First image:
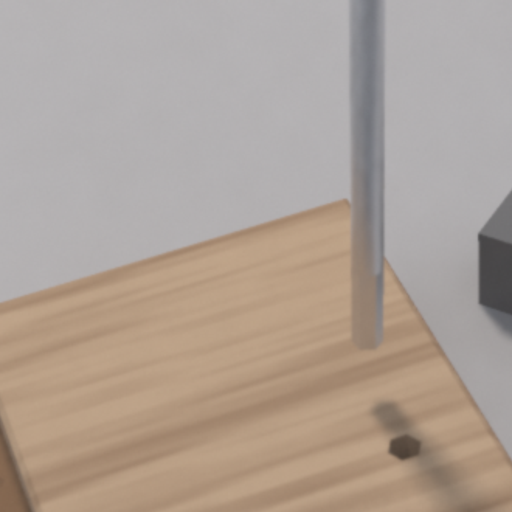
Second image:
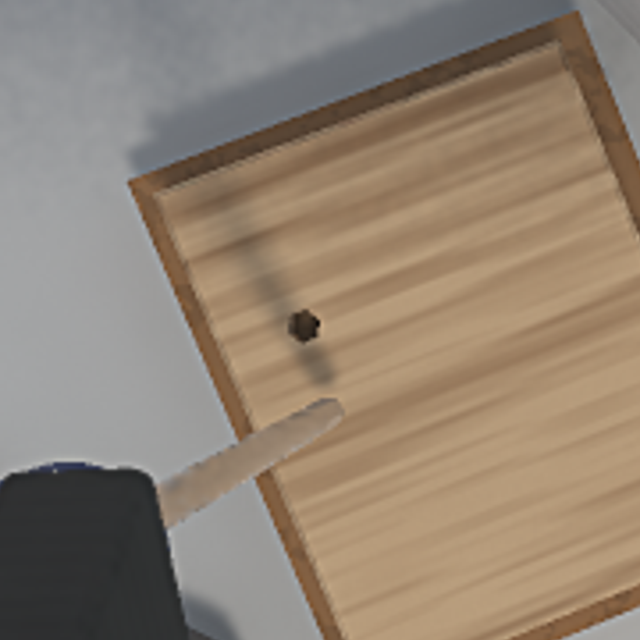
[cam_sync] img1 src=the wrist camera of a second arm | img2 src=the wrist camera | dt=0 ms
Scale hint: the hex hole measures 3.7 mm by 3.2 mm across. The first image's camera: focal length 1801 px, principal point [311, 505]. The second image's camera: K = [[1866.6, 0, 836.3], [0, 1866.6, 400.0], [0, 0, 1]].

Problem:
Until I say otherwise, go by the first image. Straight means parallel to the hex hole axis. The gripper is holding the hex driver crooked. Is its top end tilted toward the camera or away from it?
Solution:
away
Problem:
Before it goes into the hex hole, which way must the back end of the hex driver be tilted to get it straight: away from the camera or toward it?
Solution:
The back end must be tilted 3° toward the camera.
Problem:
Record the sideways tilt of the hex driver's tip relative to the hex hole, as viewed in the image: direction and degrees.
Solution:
Left, 3°
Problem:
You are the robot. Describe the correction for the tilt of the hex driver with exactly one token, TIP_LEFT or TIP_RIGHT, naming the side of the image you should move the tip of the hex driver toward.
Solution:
TIP_RIGHT
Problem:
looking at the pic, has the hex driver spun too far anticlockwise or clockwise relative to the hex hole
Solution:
clockwise
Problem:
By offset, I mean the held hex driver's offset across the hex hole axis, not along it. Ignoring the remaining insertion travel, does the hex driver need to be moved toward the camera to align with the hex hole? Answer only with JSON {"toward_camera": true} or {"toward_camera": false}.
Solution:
{"toward_camera": true}
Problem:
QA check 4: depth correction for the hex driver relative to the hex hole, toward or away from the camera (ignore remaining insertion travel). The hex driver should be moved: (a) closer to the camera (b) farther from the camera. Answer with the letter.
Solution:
a
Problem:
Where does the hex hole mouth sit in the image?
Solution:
[404, 447]
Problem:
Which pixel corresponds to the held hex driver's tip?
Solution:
[367, 342]
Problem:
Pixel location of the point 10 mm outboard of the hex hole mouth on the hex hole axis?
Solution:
[400, 378]
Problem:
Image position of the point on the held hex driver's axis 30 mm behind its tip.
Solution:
[367, 94]
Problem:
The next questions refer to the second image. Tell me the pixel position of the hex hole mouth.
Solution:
[303, 326]
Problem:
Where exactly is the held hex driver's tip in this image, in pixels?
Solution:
[329, 411]
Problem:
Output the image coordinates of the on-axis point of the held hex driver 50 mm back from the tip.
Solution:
[213, 477]
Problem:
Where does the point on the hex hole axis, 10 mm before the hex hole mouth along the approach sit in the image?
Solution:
[289, 326]
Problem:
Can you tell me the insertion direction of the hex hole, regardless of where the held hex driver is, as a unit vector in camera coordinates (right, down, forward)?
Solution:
[-0.13, -0.04, 0.99]
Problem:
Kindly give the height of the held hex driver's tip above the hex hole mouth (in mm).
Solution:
6 mm
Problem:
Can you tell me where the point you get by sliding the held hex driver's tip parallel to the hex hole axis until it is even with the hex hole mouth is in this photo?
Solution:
[337, 408]
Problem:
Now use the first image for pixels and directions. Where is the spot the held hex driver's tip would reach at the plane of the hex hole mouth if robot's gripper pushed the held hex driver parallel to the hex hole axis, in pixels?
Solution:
[370, 386]
